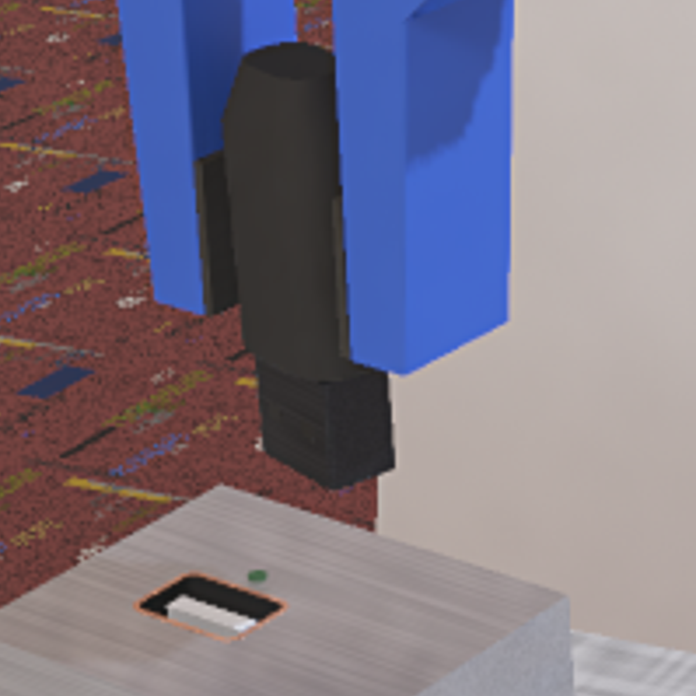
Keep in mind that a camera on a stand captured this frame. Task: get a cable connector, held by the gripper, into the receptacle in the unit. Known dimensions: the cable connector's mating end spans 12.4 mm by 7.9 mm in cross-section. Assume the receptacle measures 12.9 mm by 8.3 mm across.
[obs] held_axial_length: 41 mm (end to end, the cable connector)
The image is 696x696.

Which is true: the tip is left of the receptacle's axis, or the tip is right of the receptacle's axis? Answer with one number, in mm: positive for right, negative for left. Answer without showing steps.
13.0
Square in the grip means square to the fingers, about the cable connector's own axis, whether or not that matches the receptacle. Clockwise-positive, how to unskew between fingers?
-14°
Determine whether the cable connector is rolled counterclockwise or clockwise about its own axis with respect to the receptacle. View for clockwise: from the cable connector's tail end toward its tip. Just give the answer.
Clockwise
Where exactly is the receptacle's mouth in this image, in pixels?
[210, 606]
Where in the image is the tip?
[329, 460]
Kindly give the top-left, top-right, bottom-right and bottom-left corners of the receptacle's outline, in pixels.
[134, 606], [191, 573], [287, 605], [230, 640]
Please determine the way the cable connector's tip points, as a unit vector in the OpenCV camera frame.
[0.04, 0.87, 0.49]
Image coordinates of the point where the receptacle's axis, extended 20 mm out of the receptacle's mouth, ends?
[190, 423]
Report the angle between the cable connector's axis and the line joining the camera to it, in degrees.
65°
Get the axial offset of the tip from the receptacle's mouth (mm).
15.4 mm
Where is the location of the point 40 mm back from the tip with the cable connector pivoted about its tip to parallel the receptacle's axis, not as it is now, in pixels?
[293, 68]
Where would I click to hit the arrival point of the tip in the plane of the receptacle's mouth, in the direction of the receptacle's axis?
[342, 600]
